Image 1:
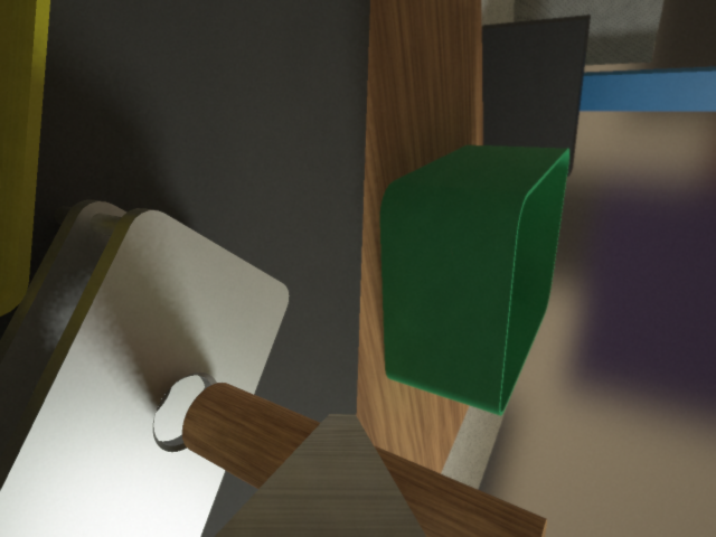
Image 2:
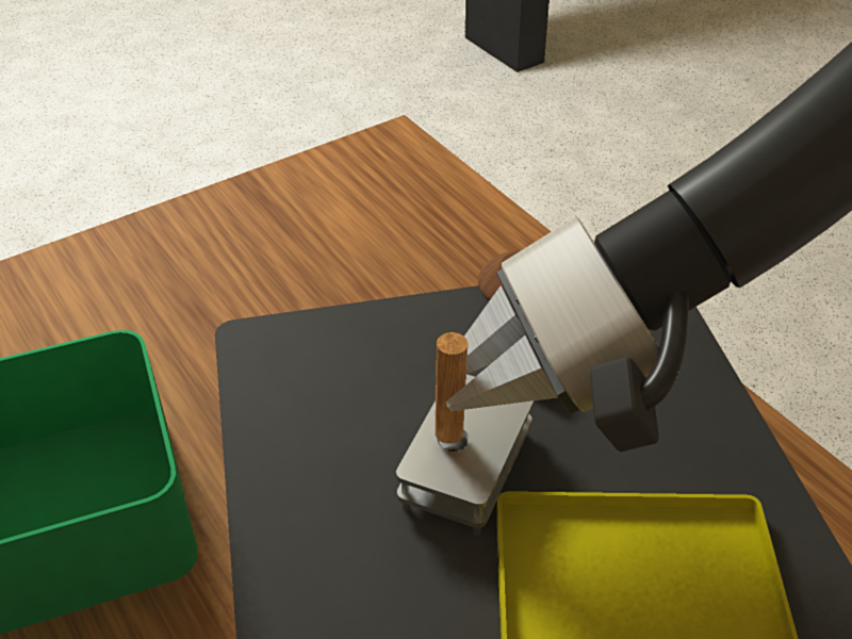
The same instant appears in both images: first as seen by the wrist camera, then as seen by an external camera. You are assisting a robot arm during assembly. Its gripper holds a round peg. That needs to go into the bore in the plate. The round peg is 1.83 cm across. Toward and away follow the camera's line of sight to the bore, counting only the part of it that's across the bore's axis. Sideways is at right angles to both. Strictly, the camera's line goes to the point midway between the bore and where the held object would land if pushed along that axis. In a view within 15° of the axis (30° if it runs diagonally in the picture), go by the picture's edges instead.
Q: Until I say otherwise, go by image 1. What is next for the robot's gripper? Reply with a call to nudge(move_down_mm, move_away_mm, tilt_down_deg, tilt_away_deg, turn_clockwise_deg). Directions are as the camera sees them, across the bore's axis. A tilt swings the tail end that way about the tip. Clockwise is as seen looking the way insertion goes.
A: nudge(1.3, -2.6, 0, 1, 0)
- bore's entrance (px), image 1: [188, 411]
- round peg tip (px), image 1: [212, 417]
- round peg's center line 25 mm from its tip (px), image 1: [285, 453]
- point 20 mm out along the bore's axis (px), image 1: [244, 439]
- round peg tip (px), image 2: [449, 432]
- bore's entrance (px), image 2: [453, 438]
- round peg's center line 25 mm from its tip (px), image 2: [450, 406]
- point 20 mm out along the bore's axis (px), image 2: [453, 418]
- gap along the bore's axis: 5.6 mm
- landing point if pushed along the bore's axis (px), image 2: [449, 438]
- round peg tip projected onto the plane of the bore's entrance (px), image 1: [197, 409]
